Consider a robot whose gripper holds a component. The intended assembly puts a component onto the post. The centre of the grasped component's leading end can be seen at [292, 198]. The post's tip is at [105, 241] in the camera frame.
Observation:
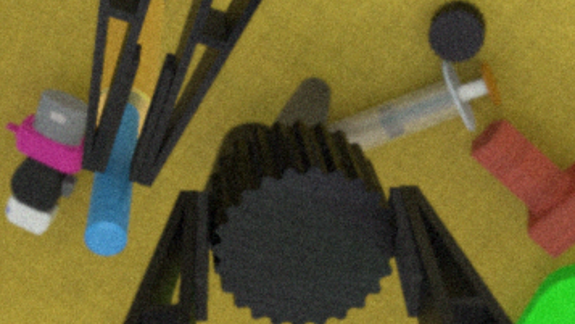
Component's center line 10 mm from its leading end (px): [301, 233]
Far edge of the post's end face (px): [105, 255]
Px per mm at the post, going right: 6.4
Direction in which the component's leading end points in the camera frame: [-0.08, -0.50, 0.86]
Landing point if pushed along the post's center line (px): [288, 163]
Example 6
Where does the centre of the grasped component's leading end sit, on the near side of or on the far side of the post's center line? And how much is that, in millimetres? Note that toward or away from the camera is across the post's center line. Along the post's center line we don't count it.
15.4 mm to the near side
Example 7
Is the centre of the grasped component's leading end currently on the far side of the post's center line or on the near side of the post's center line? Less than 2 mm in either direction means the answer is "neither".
Near side
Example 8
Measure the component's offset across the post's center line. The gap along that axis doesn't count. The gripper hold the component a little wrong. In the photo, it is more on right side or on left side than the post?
Right side
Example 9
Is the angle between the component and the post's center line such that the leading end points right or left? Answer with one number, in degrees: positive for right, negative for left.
-3.2
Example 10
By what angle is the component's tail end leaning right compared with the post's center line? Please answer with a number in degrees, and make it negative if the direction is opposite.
3.2
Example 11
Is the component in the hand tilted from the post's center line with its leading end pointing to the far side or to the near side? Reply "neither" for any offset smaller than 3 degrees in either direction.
Far side
